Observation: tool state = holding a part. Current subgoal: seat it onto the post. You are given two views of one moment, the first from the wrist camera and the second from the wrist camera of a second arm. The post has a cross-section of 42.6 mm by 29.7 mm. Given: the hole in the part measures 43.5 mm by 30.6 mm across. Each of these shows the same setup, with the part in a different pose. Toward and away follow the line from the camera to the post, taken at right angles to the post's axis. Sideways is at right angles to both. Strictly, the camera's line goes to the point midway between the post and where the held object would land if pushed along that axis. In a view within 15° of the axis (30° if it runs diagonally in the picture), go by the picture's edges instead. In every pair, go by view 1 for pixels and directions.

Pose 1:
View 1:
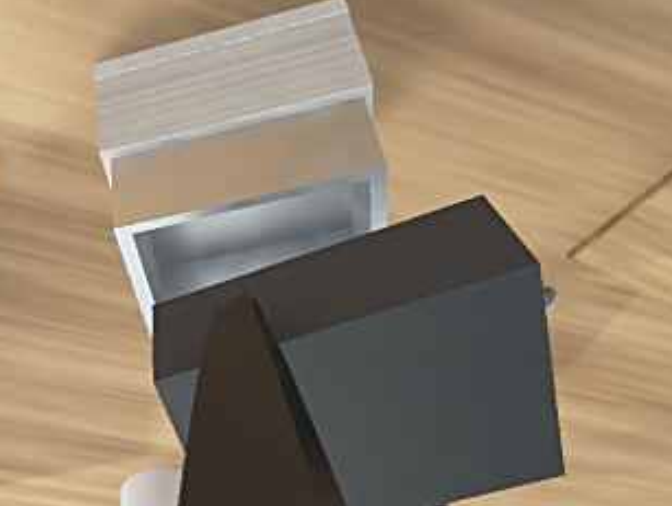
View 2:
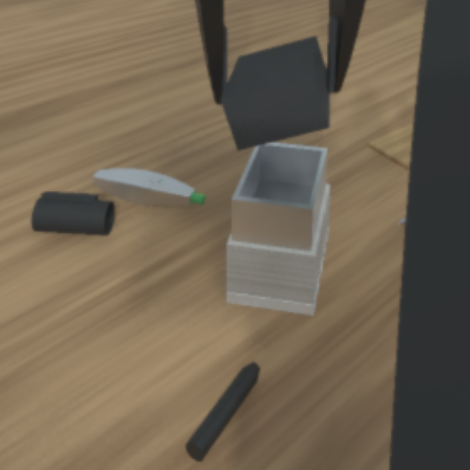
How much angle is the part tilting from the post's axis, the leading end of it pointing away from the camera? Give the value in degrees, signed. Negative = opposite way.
18

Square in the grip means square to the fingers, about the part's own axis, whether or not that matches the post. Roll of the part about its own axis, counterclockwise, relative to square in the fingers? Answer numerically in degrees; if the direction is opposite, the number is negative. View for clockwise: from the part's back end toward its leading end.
-20

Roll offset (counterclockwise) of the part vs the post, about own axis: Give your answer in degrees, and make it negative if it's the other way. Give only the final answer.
7

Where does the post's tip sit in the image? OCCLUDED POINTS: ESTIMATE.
(256, 264)

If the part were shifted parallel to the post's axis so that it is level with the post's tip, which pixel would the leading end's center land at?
(312, 252)

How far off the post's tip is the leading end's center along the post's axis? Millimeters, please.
20.7 mm

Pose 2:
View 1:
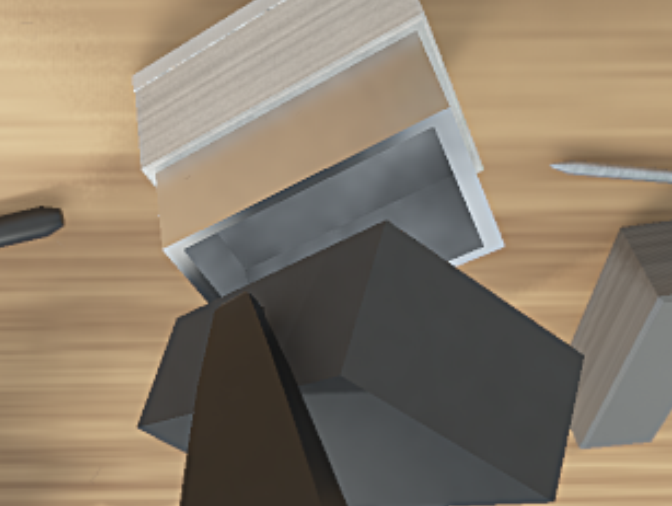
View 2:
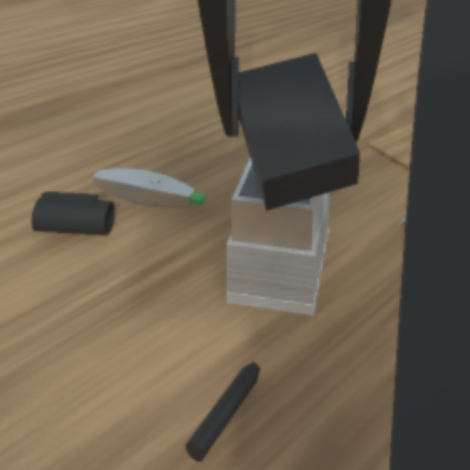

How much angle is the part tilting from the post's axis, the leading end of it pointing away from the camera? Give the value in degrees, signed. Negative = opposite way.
-7

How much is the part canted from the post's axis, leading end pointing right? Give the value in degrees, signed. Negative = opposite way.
26

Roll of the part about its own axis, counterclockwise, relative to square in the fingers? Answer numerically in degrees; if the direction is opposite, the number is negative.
20

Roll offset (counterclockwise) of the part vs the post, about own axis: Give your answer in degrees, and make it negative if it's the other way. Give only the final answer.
26

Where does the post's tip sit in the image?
(333, 248)

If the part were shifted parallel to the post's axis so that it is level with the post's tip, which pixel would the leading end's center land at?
(337, 266)

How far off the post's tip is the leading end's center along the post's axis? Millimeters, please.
13.5 mm
